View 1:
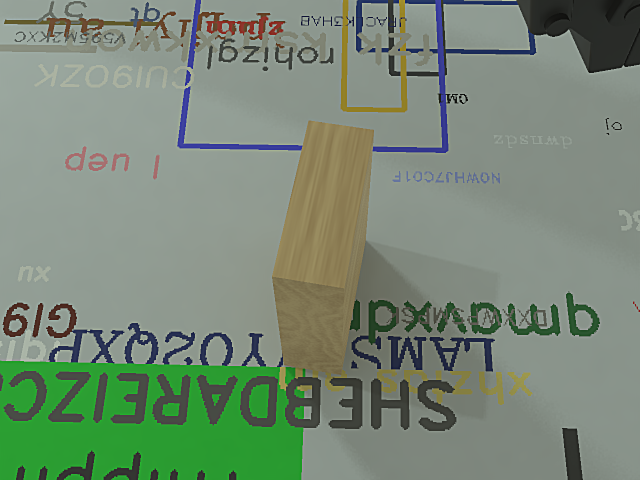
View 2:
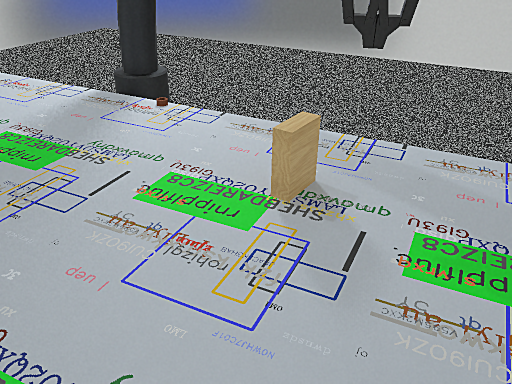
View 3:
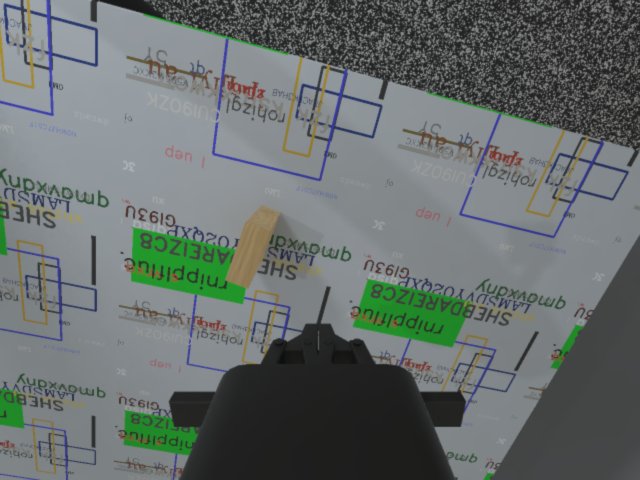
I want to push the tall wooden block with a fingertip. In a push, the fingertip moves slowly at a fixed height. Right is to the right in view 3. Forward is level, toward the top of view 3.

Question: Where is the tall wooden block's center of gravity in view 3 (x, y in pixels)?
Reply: (255, 243)
